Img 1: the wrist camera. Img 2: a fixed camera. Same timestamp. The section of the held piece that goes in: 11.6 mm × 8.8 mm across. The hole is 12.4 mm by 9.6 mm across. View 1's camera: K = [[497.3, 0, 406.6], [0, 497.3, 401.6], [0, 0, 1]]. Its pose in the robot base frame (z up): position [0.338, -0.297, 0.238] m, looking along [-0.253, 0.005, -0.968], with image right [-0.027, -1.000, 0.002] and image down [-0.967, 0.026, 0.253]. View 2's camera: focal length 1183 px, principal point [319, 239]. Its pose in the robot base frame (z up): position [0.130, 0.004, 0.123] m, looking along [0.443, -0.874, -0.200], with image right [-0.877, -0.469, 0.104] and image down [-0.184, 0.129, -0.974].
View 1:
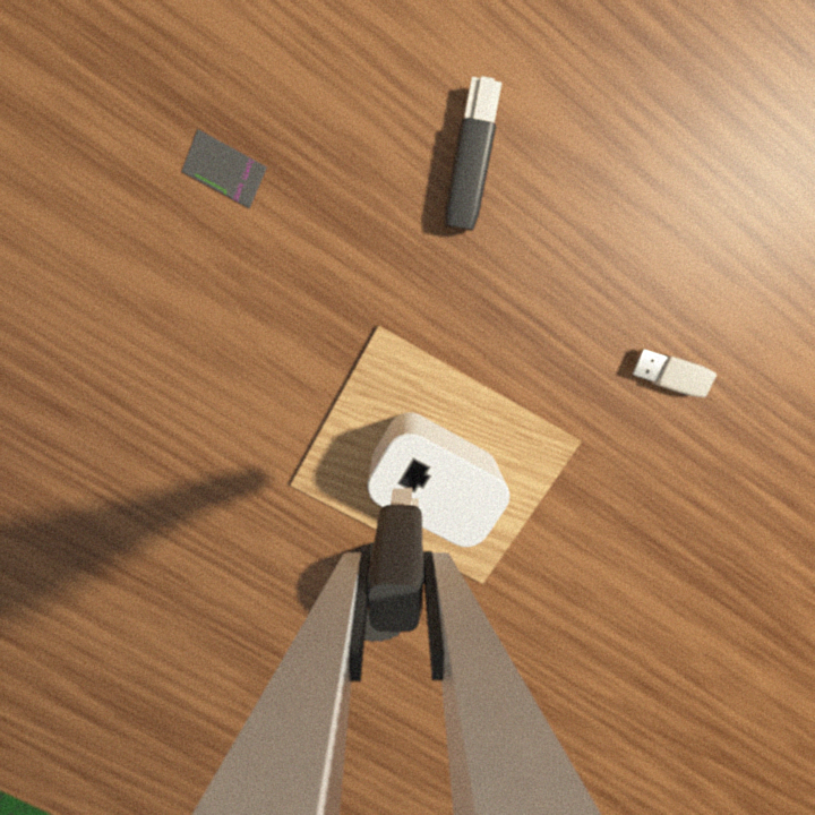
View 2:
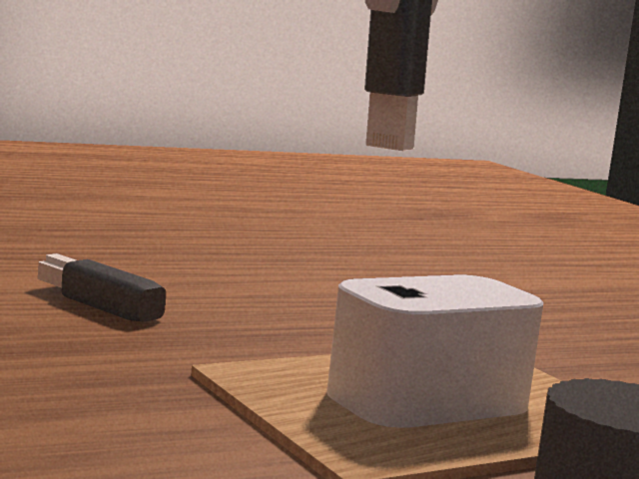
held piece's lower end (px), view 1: [402, 504]
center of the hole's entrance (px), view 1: [413, 475]
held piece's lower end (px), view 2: [389, 147]
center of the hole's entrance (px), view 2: [401, 292]
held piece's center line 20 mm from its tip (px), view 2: [395, 74]
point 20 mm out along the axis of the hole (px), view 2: [410, 223]
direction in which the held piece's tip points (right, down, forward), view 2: [-0.07, 0.98, 0.21]
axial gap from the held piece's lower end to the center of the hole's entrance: 40.6 mm
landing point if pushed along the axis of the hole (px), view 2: [373, 289]
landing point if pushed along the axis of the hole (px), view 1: [402, 460]
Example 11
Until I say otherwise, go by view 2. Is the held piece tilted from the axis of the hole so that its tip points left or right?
right
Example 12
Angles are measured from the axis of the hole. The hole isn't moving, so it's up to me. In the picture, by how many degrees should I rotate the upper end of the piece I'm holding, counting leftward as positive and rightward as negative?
-2°
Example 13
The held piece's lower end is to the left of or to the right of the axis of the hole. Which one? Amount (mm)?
8.1 mm left
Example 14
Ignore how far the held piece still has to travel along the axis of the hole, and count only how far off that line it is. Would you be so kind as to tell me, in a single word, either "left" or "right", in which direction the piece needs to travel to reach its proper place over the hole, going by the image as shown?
right
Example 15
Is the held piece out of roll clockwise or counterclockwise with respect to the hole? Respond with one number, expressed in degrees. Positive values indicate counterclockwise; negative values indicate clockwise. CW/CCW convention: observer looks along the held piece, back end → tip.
+29
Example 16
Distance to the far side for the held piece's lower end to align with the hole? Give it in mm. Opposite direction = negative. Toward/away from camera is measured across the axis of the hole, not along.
+1.3
